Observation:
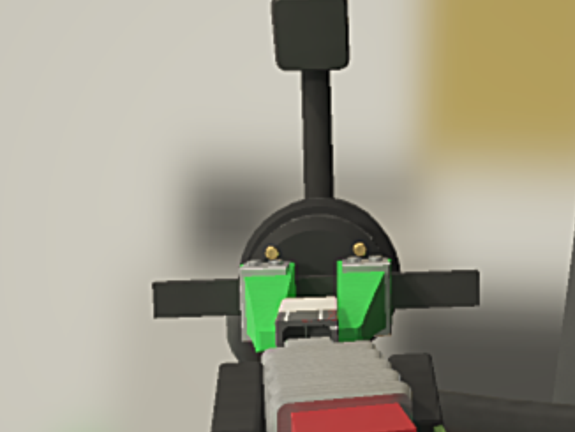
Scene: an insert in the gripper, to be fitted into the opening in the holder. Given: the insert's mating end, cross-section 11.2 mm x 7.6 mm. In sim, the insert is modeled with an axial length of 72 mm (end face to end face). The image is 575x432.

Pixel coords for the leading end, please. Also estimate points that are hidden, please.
[308, 353]
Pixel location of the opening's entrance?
[307, 342]
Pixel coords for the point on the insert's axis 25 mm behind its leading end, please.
[320, 382]
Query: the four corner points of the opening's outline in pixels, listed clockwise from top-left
[282, 326], [331, 324], [332, 359], [283, 361]
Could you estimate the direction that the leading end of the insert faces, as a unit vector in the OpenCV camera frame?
[-0.18, -0.09, 0.98]
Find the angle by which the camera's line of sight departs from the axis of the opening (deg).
13
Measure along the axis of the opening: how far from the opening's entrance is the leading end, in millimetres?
Unclear from nearly end-on: probably 7 to 27 mm. A side view would settle it.
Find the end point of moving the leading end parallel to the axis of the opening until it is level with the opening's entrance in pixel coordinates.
[310, 337]
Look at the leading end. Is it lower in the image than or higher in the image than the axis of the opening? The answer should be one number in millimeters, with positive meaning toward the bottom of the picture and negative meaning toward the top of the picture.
-1.5
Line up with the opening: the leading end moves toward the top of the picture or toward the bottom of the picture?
Down
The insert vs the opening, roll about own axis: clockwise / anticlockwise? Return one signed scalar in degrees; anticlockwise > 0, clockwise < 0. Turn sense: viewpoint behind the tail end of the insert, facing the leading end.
0
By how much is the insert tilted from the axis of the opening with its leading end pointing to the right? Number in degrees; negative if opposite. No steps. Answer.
-7
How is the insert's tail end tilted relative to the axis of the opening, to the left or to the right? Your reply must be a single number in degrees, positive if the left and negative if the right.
-7
